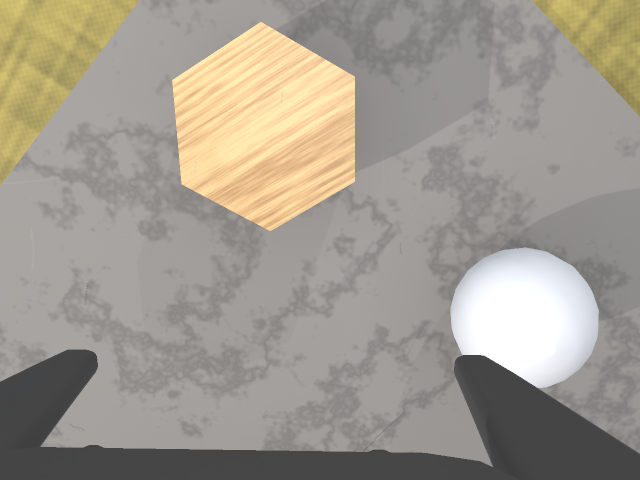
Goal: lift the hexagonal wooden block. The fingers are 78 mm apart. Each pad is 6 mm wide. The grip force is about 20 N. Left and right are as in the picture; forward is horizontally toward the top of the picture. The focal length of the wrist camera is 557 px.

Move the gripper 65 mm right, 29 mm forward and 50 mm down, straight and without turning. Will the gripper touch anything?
No.

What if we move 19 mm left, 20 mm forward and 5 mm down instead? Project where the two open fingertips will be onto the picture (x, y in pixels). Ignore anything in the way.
[10, 269] and [369, 274]

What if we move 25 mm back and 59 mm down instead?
[175, 341] and [409, 344]
